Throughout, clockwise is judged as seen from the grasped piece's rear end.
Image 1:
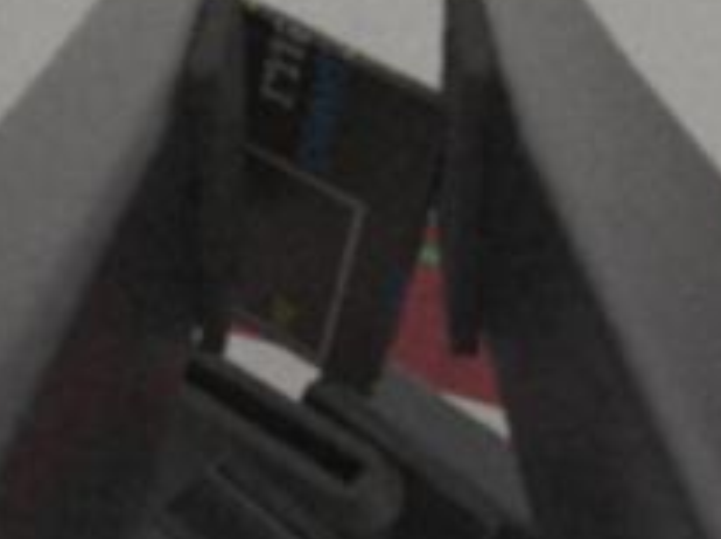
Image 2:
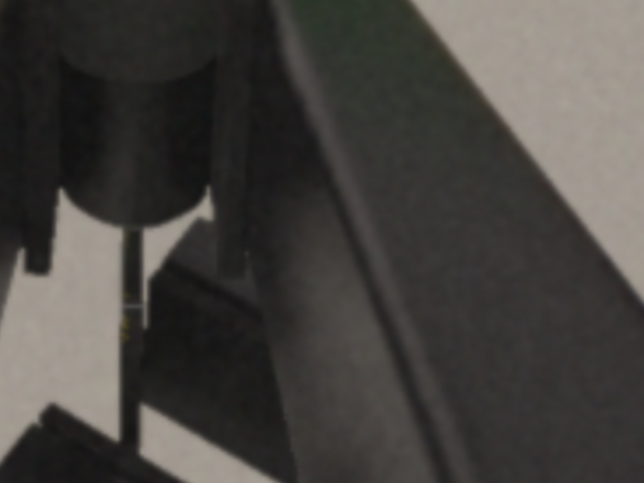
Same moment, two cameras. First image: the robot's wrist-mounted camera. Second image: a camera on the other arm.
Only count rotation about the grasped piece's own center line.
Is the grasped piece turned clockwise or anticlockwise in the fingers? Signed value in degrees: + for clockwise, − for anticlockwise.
33
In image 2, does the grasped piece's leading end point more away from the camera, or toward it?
toward
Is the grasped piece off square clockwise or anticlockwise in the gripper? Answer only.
clockwise
